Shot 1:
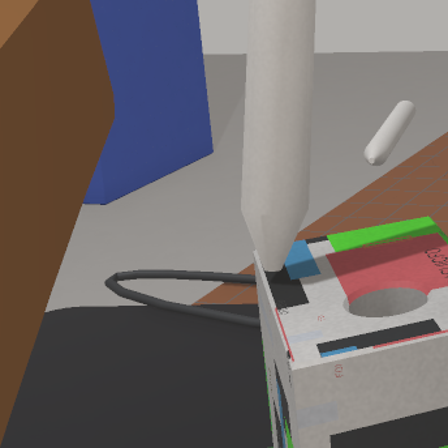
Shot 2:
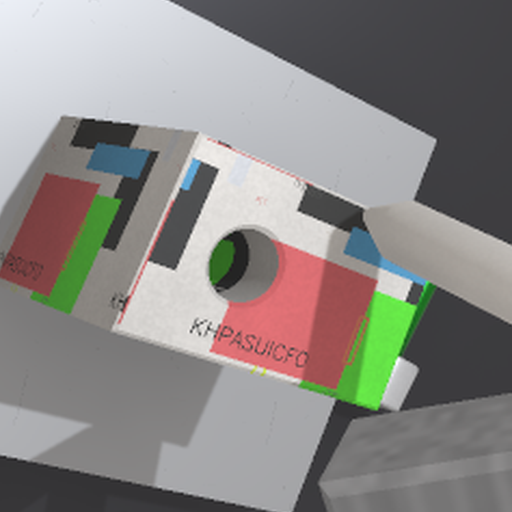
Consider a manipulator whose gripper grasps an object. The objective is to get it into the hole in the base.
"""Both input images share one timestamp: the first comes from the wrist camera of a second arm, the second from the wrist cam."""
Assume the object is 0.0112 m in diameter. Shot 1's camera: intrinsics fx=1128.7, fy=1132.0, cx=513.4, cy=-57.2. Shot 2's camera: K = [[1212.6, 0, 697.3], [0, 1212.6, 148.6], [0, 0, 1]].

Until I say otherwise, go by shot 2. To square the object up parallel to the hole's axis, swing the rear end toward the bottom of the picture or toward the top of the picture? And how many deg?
up, 10°
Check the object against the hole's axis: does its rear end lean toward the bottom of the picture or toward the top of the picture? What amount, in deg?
down, 10°
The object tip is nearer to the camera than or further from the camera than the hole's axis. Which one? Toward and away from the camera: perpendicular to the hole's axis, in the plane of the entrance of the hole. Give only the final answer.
further
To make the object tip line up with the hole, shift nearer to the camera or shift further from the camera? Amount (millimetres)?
nearer, 19 mm
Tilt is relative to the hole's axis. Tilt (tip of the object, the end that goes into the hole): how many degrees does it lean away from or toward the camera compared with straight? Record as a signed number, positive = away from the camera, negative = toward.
-6°
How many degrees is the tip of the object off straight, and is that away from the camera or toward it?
6°, toward the camera
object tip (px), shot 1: (272, 269)
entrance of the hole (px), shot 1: (387, 298)
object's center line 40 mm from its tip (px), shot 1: (281, 29)
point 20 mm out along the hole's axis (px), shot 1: (376, 174)
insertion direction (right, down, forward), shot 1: [0.08, 0.99, 0.09]
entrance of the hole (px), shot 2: (246, 266)
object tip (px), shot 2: (369, 215)
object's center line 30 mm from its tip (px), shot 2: (477, 267)
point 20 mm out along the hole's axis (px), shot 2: (309, 282)
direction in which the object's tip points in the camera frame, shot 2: [-0.76, -0.25, 0.60]
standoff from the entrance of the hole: 2 mm
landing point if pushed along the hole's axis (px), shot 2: (363, 213)
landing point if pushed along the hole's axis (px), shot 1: (273, 281)
